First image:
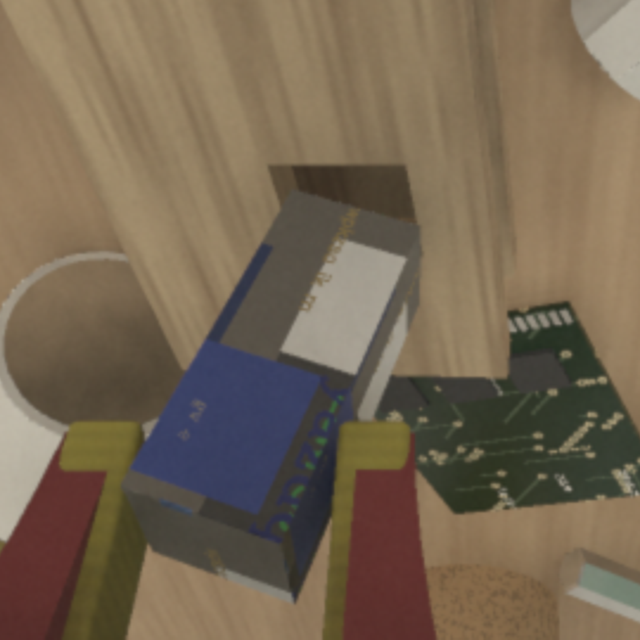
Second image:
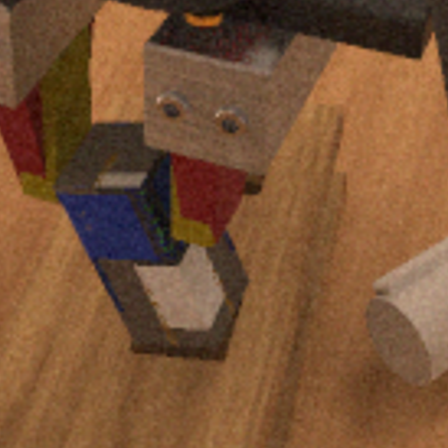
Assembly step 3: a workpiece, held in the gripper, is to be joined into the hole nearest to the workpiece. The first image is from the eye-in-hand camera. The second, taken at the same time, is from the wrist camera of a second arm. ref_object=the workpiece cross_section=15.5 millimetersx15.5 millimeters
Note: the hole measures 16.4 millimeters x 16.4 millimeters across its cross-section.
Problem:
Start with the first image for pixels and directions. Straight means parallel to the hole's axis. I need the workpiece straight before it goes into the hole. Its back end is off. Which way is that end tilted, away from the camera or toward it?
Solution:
Away from the camera.

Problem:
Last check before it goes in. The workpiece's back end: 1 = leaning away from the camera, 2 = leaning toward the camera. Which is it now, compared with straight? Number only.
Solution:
1

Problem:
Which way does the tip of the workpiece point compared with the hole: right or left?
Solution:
Right

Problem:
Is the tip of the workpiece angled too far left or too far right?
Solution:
Too far right

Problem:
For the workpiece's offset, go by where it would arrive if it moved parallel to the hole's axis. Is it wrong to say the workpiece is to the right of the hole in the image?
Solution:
No

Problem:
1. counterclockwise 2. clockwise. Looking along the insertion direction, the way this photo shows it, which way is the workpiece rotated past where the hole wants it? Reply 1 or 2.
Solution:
2

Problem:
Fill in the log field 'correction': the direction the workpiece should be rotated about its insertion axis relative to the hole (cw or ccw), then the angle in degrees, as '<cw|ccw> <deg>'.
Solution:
ccw 9

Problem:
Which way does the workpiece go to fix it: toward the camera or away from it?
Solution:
Toward the camera, 0.8 mm.
